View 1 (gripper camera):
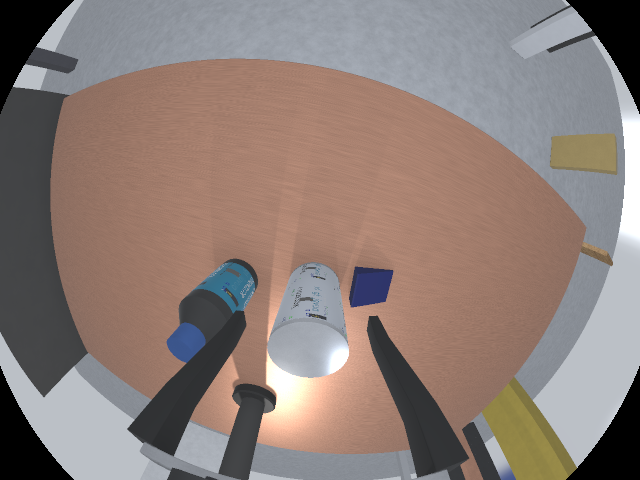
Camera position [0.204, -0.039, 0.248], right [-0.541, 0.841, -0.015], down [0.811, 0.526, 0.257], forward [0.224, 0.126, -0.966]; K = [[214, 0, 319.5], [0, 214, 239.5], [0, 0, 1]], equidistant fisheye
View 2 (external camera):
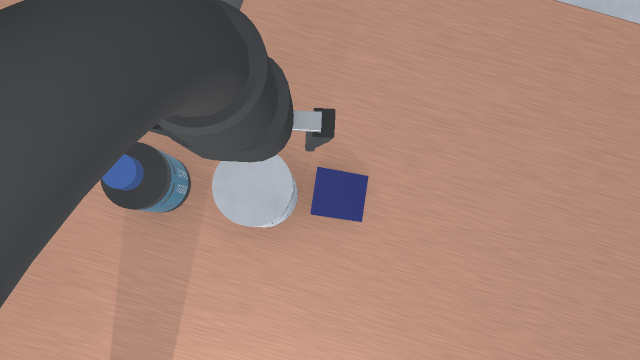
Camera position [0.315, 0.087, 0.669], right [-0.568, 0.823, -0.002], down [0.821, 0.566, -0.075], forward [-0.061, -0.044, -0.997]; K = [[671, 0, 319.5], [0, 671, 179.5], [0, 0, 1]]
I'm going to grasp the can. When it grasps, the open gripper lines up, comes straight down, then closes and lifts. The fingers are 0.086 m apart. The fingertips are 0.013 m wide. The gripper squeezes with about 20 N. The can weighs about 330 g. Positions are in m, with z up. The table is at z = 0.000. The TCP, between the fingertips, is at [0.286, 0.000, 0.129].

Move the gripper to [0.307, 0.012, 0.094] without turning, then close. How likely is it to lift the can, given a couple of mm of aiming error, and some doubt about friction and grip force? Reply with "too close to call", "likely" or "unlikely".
likely

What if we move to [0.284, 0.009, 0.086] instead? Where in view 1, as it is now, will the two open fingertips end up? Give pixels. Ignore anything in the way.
[269, 294] and [367, 296]

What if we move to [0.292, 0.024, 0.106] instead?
[276, 322] and [380, 323]

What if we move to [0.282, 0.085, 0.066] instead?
[340, 318] and [417, 315]

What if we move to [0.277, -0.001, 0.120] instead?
[252, 302] and [372, 306]
